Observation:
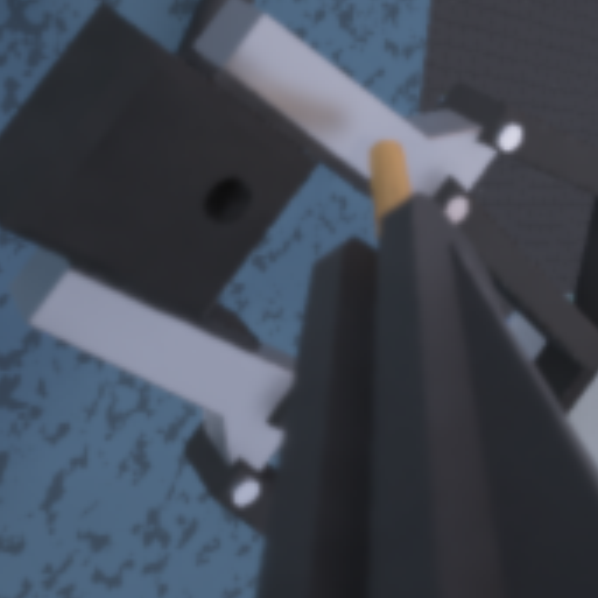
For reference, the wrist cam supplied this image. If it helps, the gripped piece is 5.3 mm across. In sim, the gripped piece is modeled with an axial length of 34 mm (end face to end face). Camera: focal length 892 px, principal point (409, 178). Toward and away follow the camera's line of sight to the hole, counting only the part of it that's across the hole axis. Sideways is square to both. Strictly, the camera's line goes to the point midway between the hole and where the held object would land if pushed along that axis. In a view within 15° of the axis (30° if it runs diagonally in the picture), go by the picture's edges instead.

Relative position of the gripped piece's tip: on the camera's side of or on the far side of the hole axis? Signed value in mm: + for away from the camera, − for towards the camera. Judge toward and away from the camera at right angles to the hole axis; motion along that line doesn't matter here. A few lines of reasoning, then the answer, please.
Tip at (386, 153), hole at (227, 201)
Gap along the axis ≈ 1.2 mm
Pushed straight in, it lands at (381, 150)
Its miss has a component of 88.4 px away from the camera
Scale that way ≈ 5.45 px/mm
Offset = 88.4 / 5.45 = 16.2 mm
Answer: 16.2

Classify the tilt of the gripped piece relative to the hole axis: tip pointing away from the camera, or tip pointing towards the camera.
away

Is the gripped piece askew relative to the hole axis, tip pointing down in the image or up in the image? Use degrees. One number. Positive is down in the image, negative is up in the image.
-24
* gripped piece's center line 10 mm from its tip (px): (391, 188)
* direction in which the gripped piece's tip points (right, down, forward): [-0.09, -0.51, 0.86]
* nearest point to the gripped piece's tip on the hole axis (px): (231, 204)
